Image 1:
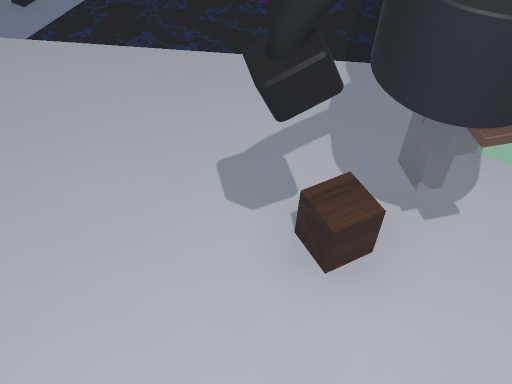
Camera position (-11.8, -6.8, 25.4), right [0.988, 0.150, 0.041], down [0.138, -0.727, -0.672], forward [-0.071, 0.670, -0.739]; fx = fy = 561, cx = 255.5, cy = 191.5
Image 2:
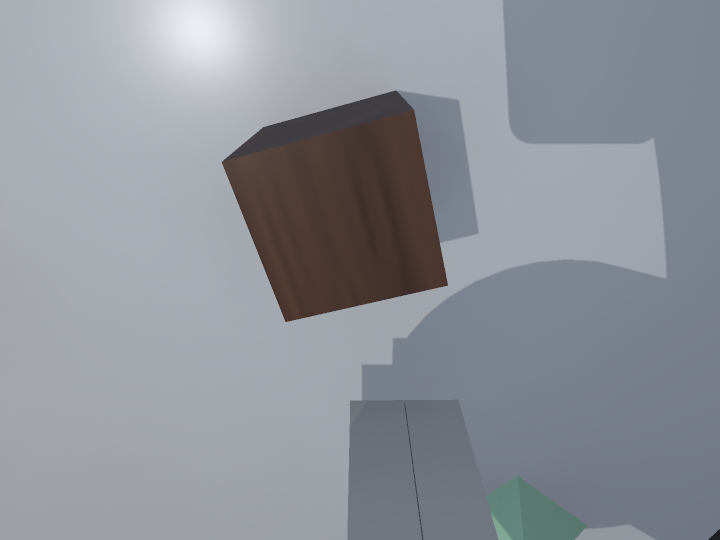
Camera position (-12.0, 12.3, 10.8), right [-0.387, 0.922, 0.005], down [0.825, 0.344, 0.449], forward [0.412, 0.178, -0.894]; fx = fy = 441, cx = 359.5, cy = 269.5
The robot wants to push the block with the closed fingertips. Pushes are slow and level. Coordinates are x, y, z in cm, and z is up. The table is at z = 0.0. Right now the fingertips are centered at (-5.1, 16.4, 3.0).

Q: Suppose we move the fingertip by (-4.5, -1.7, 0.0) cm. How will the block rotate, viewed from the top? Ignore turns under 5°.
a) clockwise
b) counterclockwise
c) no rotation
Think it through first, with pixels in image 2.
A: The push goes from (402, 418) to (420, 230).
In image 2, it goes mostly up.
The center of mass is at (345, 197). Projected to the push's height, it's at (343, 216).
The push's line passes right of the center of mass.
Pushing up, right of the center of mass, turns it counterclockwise.
Answer: b
